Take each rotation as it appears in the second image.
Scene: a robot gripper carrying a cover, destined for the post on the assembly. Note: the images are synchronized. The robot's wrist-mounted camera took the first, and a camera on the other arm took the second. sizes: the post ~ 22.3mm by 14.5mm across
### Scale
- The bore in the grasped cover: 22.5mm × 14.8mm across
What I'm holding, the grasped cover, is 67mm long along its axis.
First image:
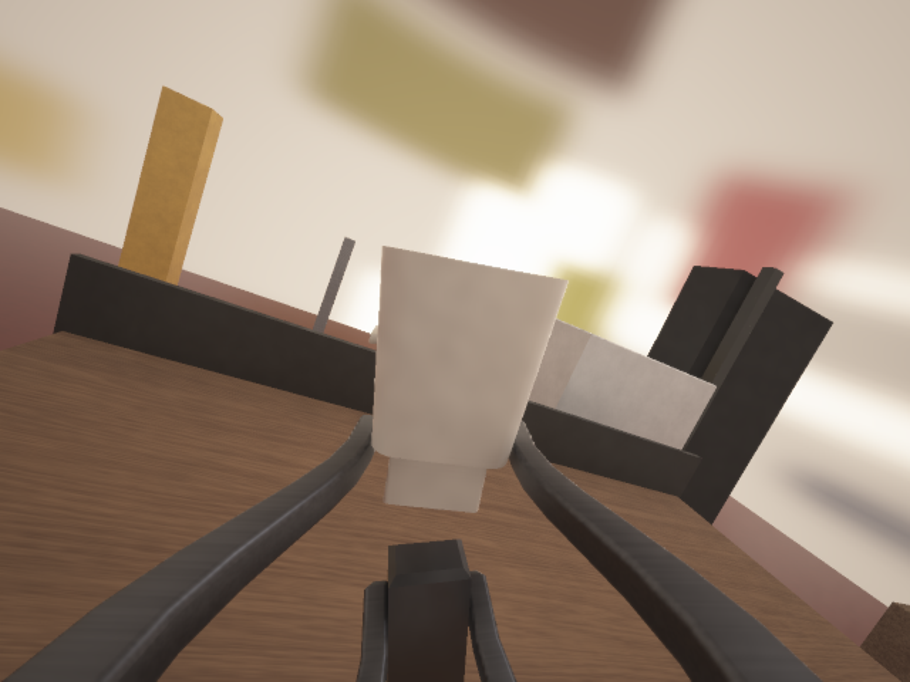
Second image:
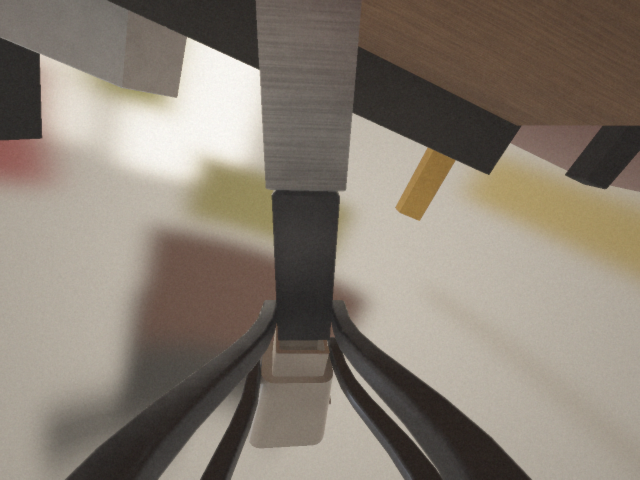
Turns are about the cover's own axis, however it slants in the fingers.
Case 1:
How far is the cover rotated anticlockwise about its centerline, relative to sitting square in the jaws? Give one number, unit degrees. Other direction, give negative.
-4.3
